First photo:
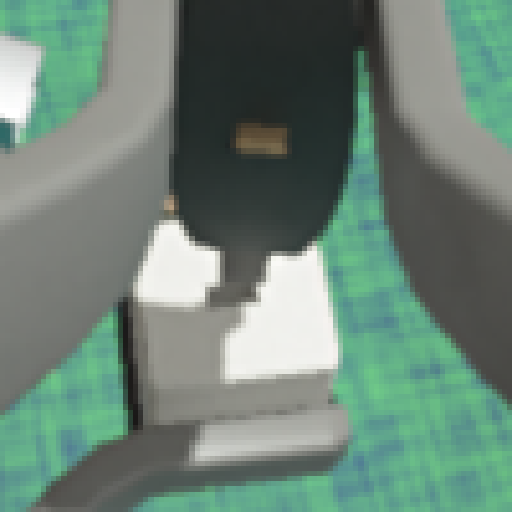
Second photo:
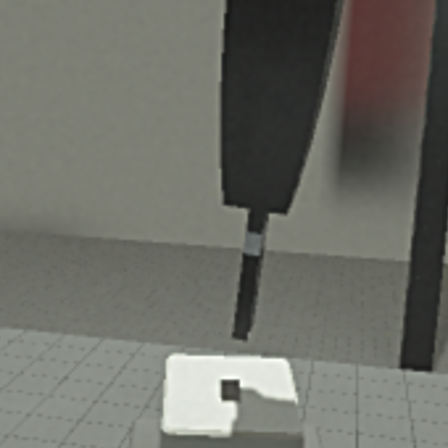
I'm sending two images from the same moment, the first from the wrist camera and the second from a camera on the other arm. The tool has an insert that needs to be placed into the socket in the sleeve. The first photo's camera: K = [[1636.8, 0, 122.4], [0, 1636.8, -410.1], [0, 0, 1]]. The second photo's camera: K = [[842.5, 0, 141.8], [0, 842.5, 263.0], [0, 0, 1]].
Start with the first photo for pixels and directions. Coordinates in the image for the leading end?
(242, 274)
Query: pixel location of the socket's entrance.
(232, 293)
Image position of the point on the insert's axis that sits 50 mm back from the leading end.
(270, 10)
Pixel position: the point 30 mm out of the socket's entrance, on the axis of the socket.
(249, 138)
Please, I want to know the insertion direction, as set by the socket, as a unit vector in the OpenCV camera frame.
[0.00, 0.70, 0.72]
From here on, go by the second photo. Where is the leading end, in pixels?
(242, 331)
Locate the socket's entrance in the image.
(230, 390)
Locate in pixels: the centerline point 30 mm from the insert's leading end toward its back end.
(283, 37)
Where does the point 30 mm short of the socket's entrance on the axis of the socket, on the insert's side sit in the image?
(245, 109)
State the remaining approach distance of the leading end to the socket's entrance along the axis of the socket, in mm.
6.8 mm
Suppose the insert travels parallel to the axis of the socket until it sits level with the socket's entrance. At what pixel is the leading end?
(239, 389)
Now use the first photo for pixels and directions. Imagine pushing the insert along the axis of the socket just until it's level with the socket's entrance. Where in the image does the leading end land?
(238, 304)
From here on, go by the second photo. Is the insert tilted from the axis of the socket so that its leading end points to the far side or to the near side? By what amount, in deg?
far side, 1°
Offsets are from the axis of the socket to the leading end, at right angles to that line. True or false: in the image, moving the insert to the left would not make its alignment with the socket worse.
True
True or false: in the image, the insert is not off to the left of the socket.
True
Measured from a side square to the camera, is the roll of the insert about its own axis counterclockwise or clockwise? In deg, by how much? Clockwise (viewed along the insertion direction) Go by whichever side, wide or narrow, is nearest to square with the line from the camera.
Unclear from this view: somewhere between 22° clockwise and 9° counterclockwise. I'd look again from closer, or from another side.
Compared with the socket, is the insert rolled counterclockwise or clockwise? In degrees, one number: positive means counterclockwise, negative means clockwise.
-13
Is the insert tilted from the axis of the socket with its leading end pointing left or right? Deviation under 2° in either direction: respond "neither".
left
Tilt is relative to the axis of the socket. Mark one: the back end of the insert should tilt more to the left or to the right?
left
